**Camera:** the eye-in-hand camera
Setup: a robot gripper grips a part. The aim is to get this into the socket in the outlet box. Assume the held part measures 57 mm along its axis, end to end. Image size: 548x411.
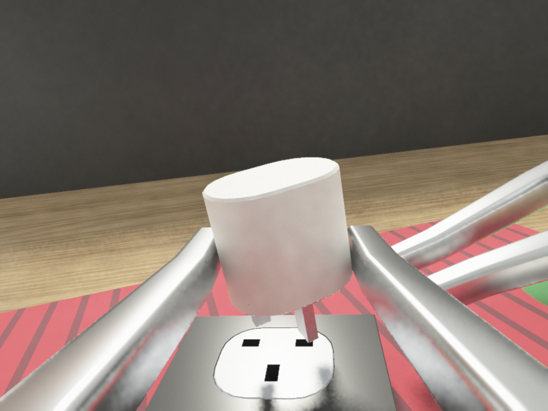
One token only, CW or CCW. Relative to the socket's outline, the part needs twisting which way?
CW
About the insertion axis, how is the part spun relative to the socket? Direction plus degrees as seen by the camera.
CCW 29°
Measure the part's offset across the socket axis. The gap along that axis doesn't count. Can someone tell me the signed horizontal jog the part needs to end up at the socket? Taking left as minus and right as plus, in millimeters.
-10.3 mm
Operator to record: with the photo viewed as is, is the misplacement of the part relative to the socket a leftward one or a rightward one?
Rightward
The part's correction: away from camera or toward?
Away from the camera.
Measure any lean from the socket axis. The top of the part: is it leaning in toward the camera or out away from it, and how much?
In toward the camera, 2 degrees
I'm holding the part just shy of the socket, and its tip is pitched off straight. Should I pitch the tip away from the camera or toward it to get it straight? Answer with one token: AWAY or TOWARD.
TOWARD
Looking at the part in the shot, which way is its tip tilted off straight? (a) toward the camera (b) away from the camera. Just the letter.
b
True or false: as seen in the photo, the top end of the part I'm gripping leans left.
True
